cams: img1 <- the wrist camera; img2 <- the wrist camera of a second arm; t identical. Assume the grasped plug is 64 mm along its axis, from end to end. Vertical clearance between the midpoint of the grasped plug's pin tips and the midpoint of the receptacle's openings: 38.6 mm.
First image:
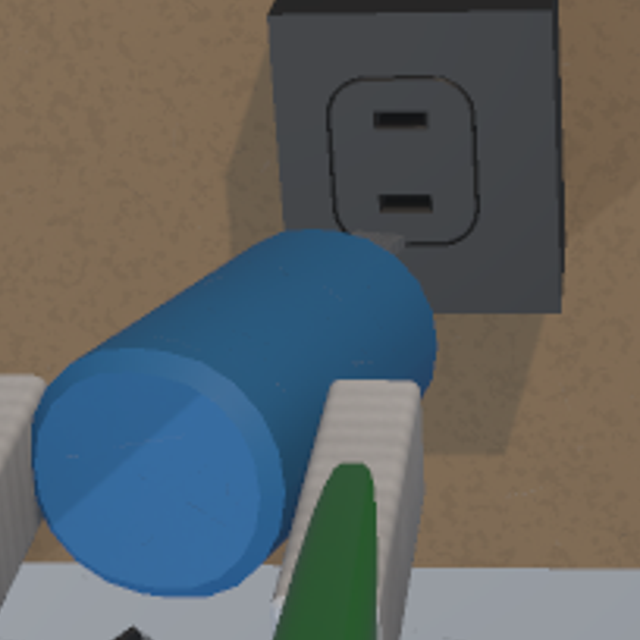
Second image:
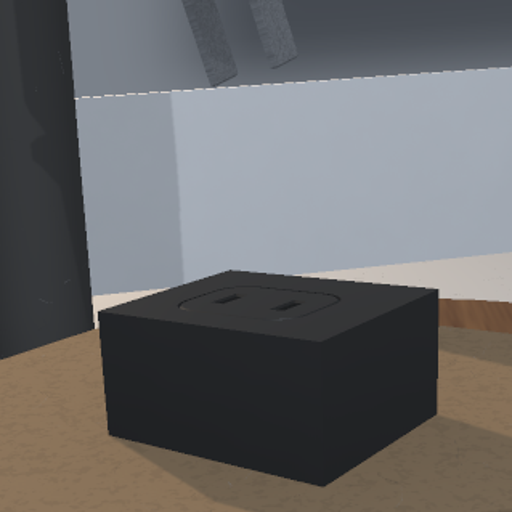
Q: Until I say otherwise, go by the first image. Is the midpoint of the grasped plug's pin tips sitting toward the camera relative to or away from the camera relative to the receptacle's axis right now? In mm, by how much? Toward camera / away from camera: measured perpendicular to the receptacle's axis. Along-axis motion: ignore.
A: 0 mm
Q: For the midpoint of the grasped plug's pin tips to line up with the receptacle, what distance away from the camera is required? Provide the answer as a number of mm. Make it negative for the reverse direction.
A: 0
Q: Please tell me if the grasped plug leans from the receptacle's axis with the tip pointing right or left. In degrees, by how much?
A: Right, 16°
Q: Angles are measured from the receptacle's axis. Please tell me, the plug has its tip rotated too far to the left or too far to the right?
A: Too far to the right.
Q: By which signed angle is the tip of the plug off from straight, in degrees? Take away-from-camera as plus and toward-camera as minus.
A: +6°
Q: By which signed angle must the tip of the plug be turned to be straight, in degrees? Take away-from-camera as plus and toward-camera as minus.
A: -6°
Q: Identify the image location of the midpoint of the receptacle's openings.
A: [403, 162]
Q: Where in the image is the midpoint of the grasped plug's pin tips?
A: [381, 288]
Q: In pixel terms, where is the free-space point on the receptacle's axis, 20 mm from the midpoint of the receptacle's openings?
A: [387, 223]
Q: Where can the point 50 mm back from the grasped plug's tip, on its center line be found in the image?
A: [210, 427]
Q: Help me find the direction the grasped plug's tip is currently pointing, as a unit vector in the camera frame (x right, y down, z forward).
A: [0.32, -0.15, 0.93]
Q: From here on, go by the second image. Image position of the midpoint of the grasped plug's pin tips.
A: [254, 72]
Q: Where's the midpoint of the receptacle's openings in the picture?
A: [258, 301]
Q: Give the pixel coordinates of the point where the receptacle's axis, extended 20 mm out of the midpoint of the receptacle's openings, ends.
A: [254, 187]
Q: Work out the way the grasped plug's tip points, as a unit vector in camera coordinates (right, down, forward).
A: [0.34, 0.88, 0.34]
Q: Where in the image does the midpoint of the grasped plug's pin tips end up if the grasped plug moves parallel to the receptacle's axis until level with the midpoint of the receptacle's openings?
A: [262, 300]
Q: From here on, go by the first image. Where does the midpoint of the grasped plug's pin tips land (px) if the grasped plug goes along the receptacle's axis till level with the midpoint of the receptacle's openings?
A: [412, 162]
